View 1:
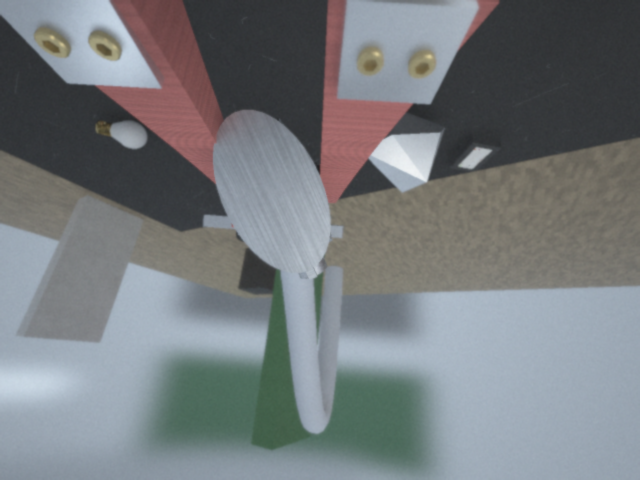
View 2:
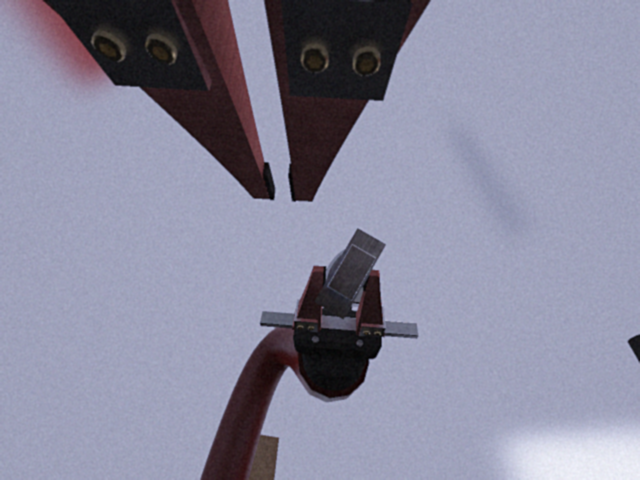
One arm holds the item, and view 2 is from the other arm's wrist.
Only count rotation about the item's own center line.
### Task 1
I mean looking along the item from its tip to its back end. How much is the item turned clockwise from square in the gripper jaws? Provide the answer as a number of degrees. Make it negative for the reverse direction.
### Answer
27
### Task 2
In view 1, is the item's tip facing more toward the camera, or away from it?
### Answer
away
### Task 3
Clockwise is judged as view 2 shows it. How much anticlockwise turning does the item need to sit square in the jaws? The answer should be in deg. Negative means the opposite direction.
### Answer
27
